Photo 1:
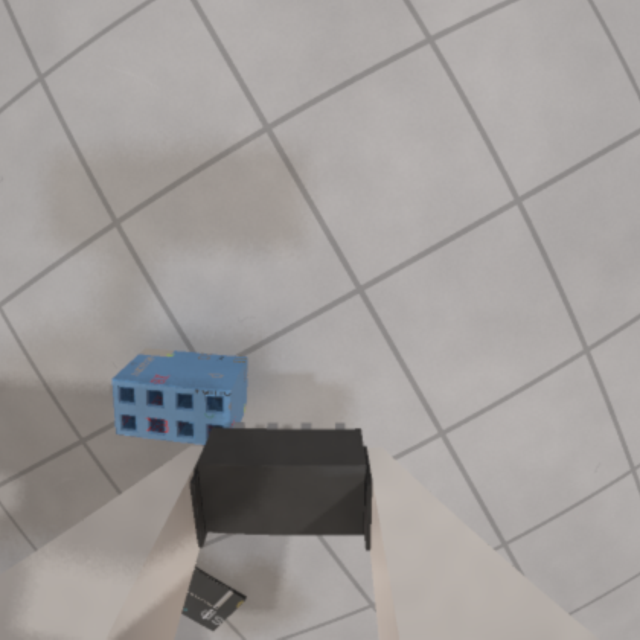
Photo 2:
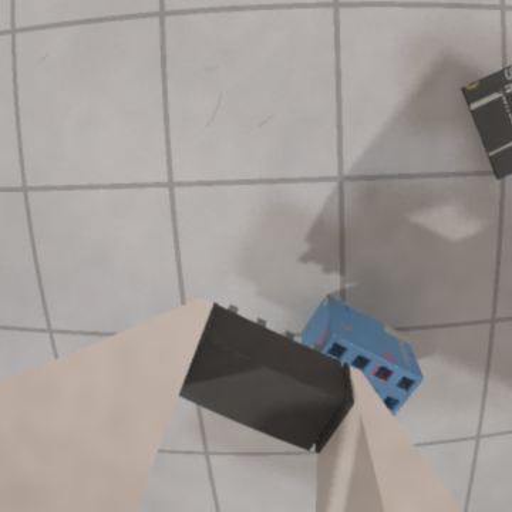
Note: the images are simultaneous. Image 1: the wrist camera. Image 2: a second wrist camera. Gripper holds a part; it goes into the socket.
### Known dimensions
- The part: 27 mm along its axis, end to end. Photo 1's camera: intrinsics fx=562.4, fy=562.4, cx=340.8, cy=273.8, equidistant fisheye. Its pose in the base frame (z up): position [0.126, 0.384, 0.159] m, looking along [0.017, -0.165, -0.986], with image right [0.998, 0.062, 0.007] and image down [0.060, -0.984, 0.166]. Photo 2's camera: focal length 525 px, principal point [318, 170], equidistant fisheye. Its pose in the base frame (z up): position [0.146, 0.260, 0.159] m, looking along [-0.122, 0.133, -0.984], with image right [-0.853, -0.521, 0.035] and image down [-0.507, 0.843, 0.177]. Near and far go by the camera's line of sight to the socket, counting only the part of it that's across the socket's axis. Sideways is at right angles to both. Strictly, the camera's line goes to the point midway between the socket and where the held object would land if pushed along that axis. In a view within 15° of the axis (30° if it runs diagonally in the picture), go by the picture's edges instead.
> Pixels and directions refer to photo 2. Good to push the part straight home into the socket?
No. Turn the part 4° clockwise, as seen from its rear end. Move the part 26 mm right and 19 mm away from the camera. Then guide it straight in.
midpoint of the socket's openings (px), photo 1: [170, 414]
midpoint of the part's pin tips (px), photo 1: [290, 442]
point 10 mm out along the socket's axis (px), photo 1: [159, 430]
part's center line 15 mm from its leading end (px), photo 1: [286, 472]
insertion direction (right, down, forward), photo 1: [-0.01, -0.17, 0.99]
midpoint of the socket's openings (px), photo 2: [364, 378]
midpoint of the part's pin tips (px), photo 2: [267, 341]
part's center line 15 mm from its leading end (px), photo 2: [263, 370]
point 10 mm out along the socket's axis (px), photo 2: [368, 398]
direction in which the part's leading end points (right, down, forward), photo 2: [-0.02, -0.17, 0.99]
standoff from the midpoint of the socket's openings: 8 mm
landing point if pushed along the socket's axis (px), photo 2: [269, 327]
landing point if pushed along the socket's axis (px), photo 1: [292, 428]
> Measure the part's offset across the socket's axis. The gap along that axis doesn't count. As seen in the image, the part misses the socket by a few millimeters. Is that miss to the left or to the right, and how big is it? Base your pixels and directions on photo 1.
To the right, 30 mm
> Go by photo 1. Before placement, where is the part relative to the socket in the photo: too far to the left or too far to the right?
It's too far to the right.
